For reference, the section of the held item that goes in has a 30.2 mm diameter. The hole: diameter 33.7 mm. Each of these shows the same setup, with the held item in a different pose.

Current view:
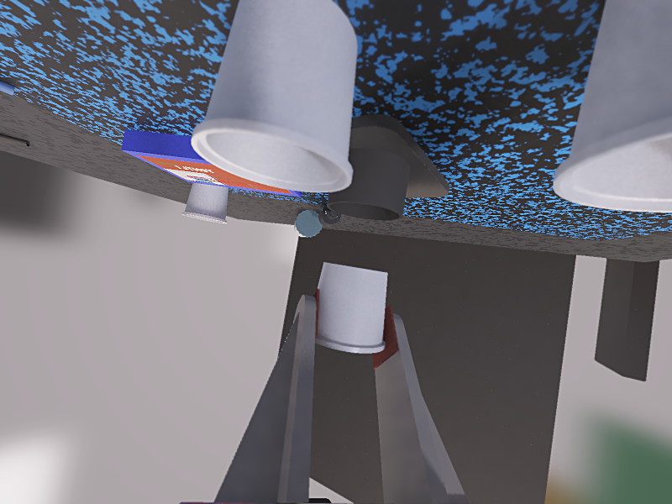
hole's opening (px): (364, 212)
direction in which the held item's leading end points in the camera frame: [0.16, -0.99, 0.04]

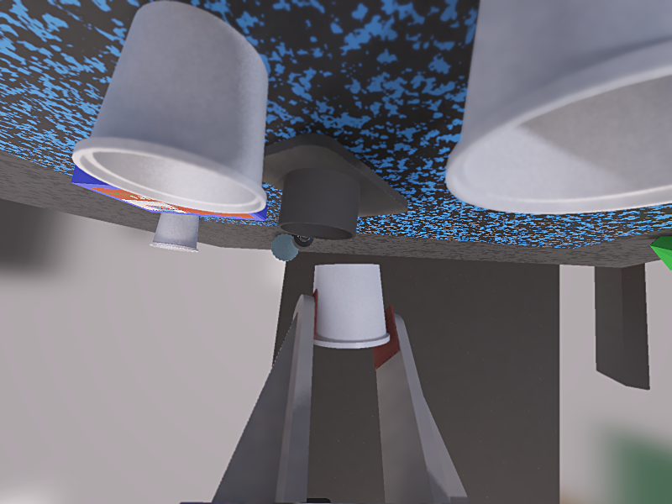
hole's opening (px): (317, 232)
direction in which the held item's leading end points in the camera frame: [-0.01, -1.00, 0.09]

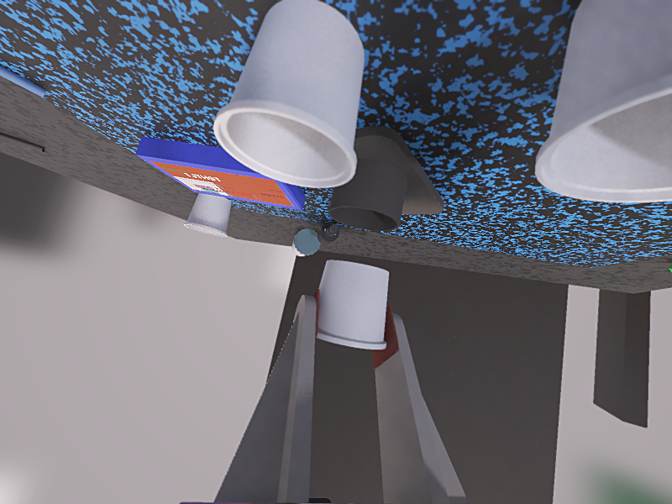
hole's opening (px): (363, 220)
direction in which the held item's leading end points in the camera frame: [0.19, -0.97, 0.15]

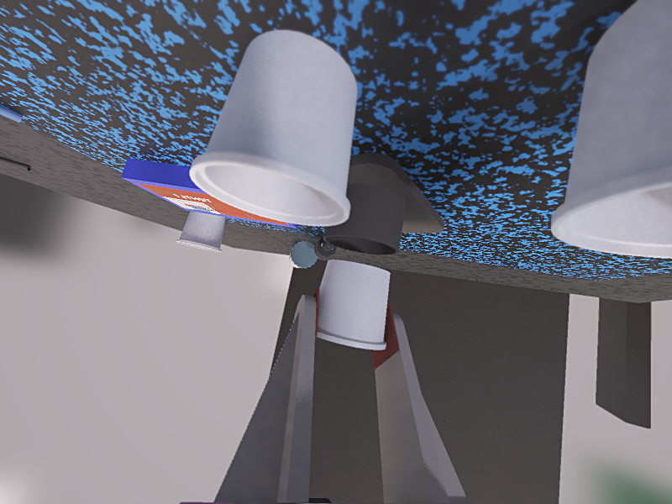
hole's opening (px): (360, 246)
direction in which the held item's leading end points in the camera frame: [0.21, -0.97, 0.16]
